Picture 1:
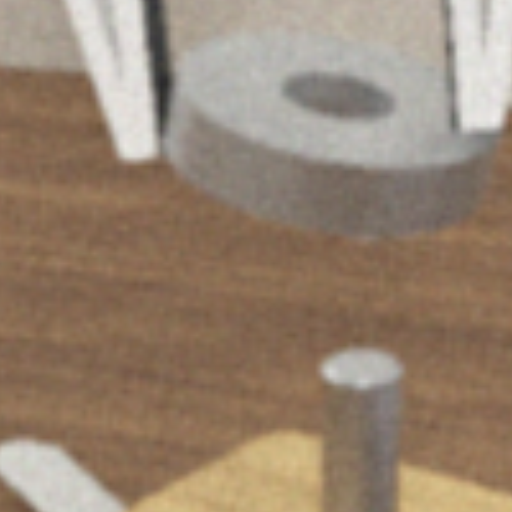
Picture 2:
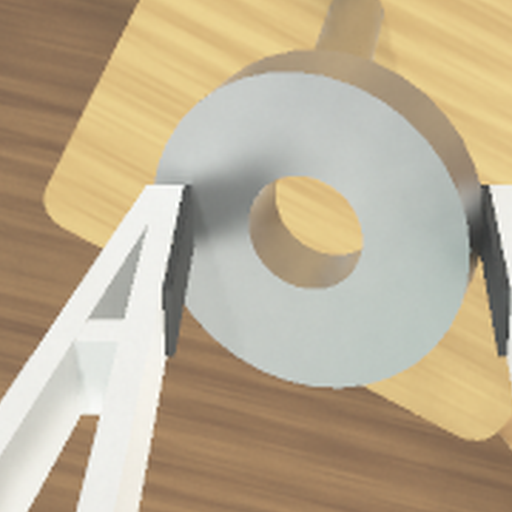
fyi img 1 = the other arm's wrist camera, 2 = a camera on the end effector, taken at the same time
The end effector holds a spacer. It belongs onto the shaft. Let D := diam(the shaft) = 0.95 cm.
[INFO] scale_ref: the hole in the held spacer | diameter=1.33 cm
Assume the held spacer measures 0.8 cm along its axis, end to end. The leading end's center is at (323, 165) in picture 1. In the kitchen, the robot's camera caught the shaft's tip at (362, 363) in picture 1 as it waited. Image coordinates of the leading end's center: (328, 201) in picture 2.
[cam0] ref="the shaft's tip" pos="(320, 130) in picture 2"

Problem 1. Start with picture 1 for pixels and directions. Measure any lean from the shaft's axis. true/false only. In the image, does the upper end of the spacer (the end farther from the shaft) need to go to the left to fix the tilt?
true
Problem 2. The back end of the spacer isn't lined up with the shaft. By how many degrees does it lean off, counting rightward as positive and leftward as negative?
+11°
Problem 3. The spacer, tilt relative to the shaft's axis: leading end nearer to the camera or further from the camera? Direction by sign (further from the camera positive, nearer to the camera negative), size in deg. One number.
5
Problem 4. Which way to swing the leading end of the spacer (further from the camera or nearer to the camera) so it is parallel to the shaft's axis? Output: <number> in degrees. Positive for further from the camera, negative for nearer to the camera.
-5
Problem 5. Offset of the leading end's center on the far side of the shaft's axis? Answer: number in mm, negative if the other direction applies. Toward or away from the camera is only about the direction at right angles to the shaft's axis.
-2
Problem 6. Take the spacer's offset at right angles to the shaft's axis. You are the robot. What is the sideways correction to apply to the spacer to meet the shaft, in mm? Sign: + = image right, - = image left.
+5 mm
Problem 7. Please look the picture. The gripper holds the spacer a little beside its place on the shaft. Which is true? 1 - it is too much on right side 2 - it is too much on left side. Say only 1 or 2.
2
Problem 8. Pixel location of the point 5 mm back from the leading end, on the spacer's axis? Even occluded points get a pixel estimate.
(332, 125)
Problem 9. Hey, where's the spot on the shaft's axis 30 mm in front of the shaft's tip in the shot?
(367, 118)
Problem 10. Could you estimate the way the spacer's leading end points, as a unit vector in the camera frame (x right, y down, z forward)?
[-0.11, 0.81, 0.58]
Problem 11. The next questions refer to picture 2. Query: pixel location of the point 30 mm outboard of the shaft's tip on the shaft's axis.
(285, 243)
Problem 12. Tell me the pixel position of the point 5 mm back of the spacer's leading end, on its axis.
(315, 219)
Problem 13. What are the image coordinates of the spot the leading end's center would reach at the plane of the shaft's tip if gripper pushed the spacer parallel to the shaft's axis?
(352, 112)
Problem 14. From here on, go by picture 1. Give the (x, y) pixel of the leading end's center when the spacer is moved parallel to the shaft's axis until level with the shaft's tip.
(321, 370)
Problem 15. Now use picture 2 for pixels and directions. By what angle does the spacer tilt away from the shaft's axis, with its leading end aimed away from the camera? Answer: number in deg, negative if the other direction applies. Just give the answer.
0
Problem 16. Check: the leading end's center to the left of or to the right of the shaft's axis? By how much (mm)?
4 mm right
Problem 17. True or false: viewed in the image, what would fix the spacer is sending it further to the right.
False
